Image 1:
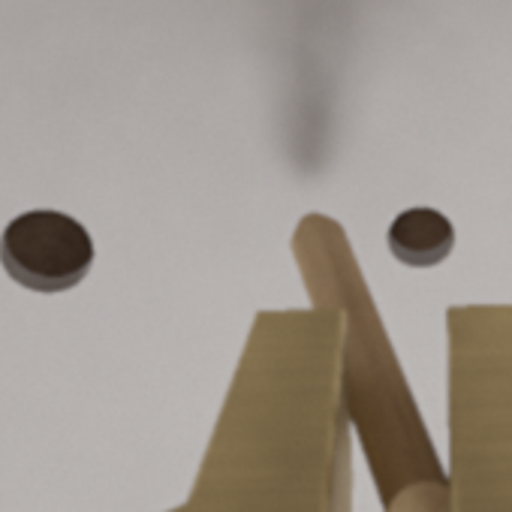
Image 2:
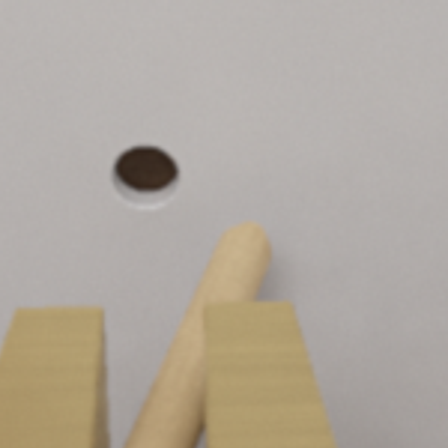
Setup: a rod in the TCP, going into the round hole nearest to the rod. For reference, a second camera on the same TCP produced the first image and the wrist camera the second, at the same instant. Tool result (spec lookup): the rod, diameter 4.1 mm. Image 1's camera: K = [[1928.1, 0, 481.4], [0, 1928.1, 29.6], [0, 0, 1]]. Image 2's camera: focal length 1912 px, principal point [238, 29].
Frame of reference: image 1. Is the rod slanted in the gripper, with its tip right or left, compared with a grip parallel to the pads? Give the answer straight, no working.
left
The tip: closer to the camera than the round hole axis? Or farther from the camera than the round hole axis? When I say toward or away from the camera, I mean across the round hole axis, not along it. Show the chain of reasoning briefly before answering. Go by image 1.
Image 1: tip at [312, 226], round hole at [421, 237]
Image 2: tip at [251, 235], round hole at [145, 177]
Let g be the gap along the axis, d the offset away from image 1's camera, and s the offset to the right in image 1
s ≈ -8.1 mm
In image 1 it looks -1.3 mm out along the axis: 0.46 g + 0.89 d + 0.05 s = -1.3
In image 2 it looks 3.4 mm out along the axis: 0.43 g - 0.9 d + 0.09 s = 3.4
Solving: g = 3.6 mm, d = -2.9 mm
So: closer
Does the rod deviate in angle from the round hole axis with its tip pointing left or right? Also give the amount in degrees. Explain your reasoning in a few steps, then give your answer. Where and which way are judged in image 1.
Tip at [312, 226]
30 mm back along its center line: [397, 447]
If it were straight, that would be at [299, 459]
The difference has a component of 98.7 px right
At about 16.95 px/mm, that's 98.7 / 16.95 = 5.8 mm
Its back end leans asin(5.8 / 30) = 11° that way, so its tip points left
So: left, 11°
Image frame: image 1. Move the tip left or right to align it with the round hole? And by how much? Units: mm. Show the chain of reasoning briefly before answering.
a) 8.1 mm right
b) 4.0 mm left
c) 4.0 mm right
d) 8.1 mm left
Tip at [312, 226], round hole at [421, 237]
Gap along the axis ≈ 3.7 mm
Pushed straight in, it lands at [314, 203]
Its miss has a component of 107.0 px left
Scale that way ≈ 13.25 px/mm
Offset = 107.0 / 13.25 = 8.1 mm
So: a
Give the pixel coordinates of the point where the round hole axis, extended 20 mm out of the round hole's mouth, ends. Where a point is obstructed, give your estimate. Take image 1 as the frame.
[428, 376]
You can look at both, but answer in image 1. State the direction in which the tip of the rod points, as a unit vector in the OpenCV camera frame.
[-0.25, -0.35, 0.91]
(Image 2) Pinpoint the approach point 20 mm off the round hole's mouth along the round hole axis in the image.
[130, 305]
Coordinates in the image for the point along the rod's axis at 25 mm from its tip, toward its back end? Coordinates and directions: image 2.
[174, 415]
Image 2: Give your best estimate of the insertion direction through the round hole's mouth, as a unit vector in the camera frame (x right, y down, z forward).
[0.00, -0.35, 0.94]
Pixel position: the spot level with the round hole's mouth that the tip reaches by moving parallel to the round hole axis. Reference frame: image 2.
[251, 213]
